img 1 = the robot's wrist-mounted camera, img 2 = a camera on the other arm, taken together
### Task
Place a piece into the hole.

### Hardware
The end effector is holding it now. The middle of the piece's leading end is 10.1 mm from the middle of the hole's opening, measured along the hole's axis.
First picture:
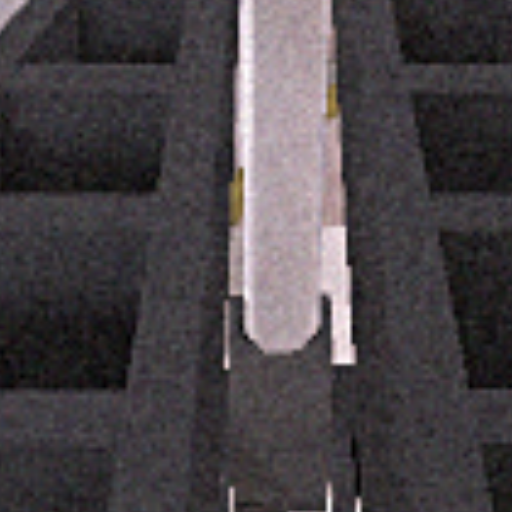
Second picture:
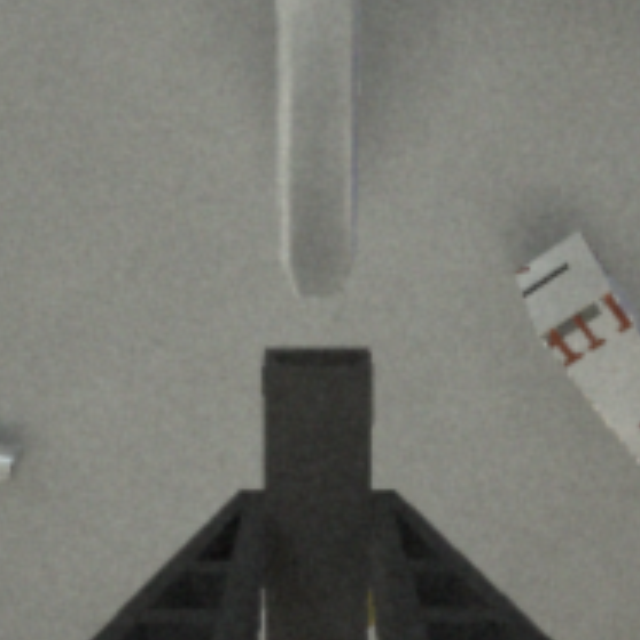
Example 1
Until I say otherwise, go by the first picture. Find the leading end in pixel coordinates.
[282, 343]

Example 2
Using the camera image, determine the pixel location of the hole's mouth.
[280, 324]

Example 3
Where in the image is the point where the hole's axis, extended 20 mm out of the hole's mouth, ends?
[280, 229]

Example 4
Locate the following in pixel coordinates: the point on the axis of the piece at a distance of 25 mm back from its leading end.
[283, 214]

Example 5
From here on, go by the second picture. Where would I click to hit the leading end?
[317, 294]

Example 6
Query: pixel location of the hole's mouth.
[317, 358]

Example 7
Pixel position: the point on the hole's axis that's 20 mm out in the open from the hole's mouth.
[317, 191]

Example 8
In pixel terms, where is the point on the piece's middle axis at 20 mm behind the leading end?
[317, 107]

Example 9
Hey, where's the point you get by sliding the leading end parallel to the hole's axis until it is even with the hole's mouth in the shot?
[317, 381]

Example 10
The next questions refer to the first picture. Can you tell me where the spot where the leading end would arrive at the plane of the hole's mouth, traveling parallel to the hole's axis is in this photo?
[281, 389]

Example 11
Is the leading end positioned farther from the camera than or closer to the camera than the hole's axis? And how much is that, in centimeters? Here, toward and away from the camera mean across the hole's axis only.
0.76 cm closer

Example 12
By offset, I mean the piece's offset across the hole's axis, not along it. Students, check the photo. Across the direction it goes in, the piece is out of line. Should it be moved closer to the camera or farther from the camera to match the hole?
Farther

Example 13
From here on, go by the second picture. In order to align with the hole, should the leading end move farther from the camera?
yes

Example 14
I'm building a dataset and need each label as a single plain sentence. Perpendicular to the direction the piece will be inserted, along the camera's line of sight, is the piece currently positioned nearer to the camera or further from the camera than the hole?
It is positioned nearer to the camera.
